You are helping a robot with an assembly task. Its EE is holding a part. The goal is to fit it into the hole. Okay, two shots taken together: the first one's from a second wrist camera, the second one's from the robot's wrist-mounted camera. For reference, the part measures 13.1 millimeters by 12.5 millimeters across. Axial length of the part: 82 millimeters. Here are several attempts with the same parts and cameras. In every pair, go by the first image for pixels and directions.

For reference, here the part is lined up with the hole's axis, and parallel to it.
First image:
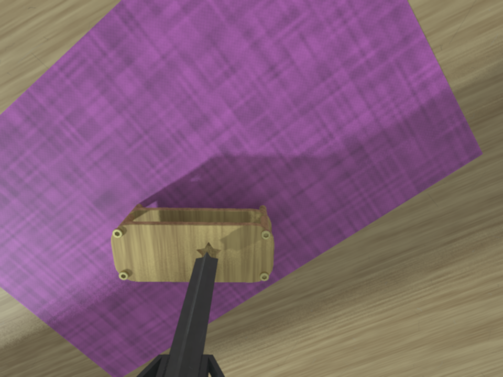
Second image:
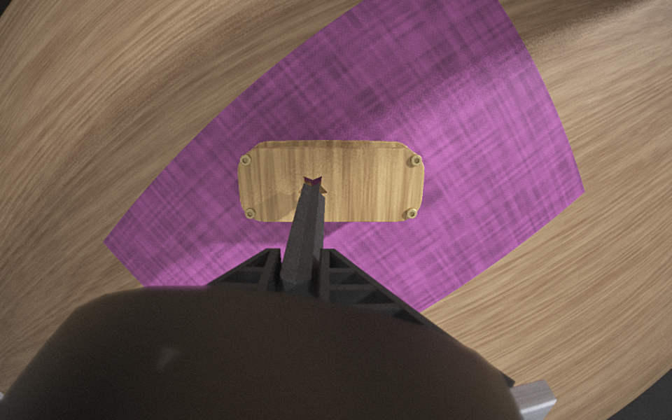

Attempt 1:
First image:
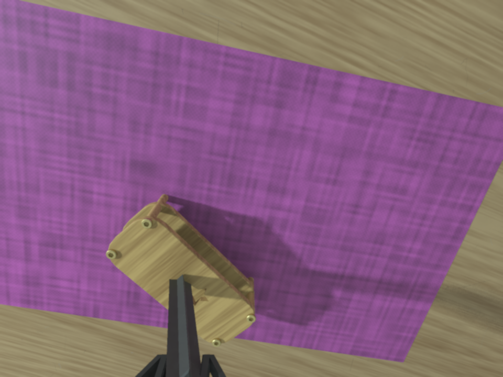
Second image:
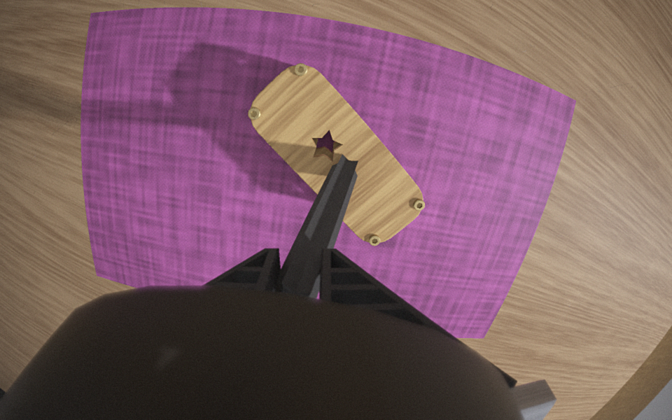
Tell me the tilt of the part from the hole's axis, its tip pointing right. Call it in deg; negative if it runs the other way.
-9
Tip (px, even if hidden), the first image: [179, 284]
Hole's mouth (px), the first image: [196, 295]
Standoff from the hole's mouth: 2 mm

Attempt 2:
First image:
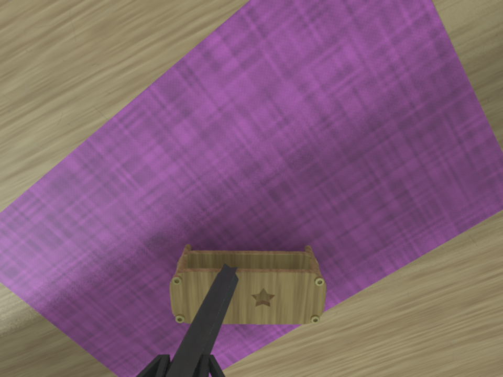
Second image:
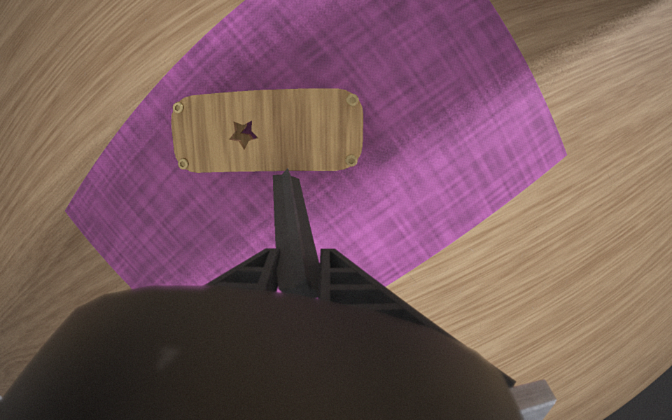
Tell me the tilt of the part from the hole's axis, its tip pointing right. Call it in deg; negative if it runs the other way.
+10
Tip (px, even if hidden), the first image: [229, 272]
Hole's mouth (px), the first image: [263, 298]
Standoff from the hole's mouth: 5 mm

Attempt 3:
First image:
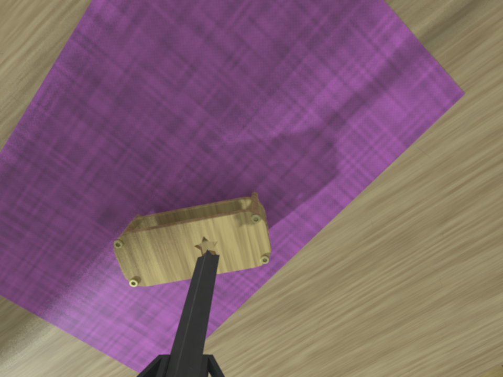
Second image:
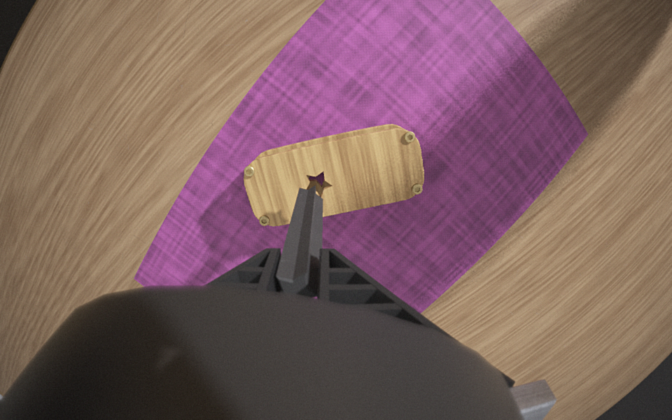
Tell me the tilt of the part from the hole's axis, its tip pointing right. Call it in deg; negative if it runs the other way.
0
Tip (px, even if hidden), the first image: [209, 258]
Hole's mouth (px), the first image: [206, 247]
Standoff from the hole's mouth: 15 mm

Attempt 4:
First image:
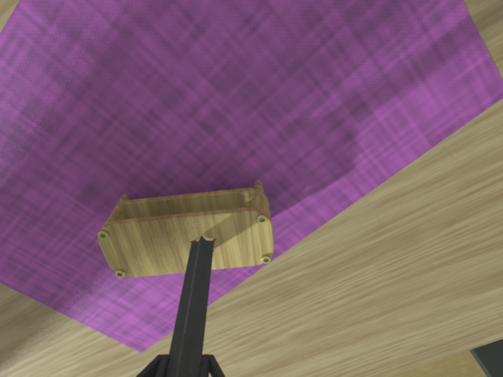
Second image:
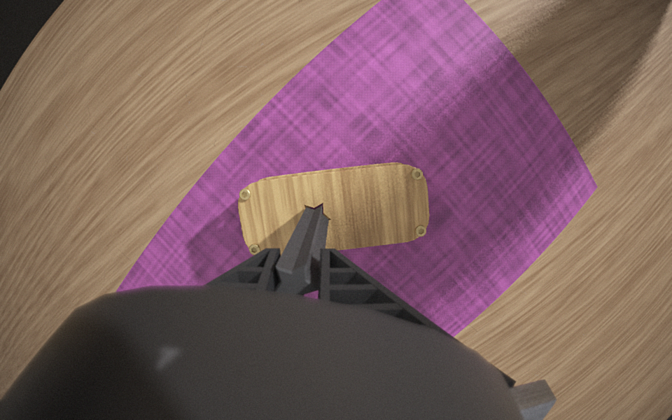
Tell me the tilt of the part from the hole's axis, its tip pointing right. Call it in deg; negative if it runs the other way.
0
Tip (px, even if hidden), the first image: [203, 244]
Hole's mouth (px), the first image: [203, 243]
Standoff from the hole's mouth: 1 mm
